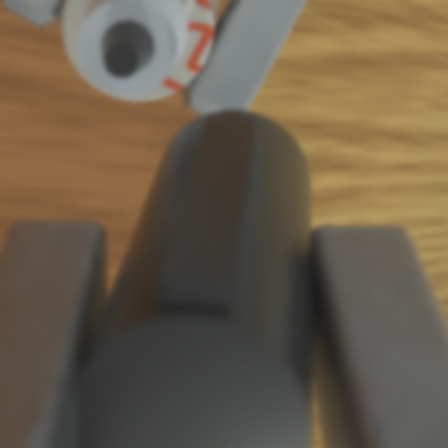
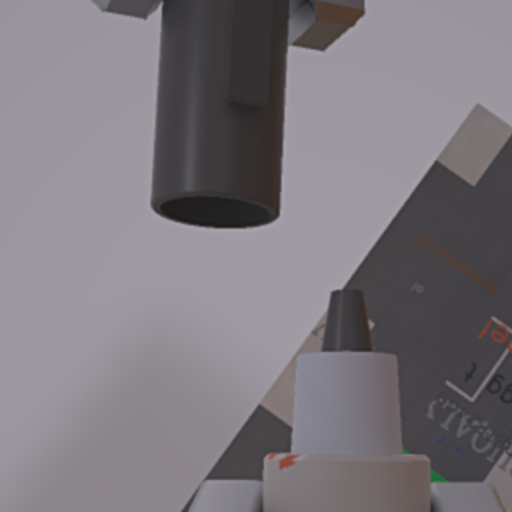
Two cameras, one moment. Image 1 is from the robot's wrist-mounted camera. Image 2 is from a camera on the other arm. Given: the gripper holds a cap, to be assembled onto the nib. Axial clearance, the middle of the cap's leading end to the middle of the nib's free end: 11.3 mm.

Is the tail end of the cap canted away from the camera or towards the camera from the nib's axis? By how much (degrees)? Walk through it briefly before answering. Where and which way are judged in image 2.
Leading end at (215, 212)
20 mm back along its center line: (223, 68)
If it were straight, that would be at (217, 67)
The difference has a component of 1.0 px away from the camera
At about 3.17 px/mm, that's 1.0 / 3.17 = 0.3 mm
Its tail end leans asin(0.3 / 20) = 1° that way, so its leading end points towards the camera
Final answer: Away, 1°
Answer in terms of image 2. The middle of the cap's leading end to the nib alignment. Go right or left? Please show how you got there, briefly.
Leading end at (215, 212), nib at (347, 292)
Gap along the axis ≈ 11.3 mm
Pushed straight on, it lands at (214, 296)
Its miss has a component of 132.6 px left
Scale that way ≈ 7.66 px/mm
Offset = 132.6 / 7.66 = 17.3 mm
Final answer: Right
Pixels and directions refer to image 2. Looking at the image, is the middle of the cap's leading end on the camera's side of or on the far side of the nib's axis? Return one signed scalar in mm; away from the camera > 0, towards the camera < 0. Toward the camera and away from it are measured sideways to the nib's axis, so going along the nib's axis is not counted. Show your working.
Image 2: leading end at (215, 212), nib at (347, 292)
Image 1: leading end at (234, 182), nib at (121, 61)
Let g be the gap along the axis, d the offset away from image 2's camera, and s the offset to the right in image 2
s ≈ -17.3 mm
In image 2 it looks 10.6 mm out along the axis: 0.99 g - 0.17 d - 0.01 s = 10.6
In image 1 it looks 7.1 mm out along the axis: 0.24 g + 0.97 d + 0.01 s = 7.1
Solving: g = 11.3 mm, d = 4.7 mm
Final answer: 4.7
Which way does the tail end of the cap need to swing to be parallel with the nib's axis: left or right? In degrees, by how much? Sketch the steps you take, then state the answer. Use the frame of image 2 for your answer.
Leading end at (215, 212)
20 mm back along its center line: (223, 68)
If it were straight, that would be at (217, 67)
The difference has a component of 5.4 px right
At about 7.39 px/mm, that's 5.4 / 7.39 = 0.7 mm
Its tail end leans asin(0.7 / 20) = 2° that way, so its leading end points left
Final answer: Left, 2°
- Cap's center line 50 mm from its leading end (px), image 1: (197, 386)
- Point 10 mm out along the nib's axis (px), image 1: (112, 81)
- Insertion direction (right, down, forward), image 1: [0.10, -0.24, 0.97]
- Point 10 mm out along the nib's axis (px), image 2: (347, 215)
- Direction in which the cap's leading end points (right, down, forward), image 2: [-0.04, 1.00, -0.08]
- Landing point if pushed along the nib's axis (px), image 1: (235, 153)
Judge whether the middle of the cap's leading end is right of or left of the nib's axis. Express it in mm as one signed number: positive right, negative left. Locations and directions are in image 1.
16.0
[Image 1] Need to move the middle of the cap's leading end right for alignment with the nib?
No
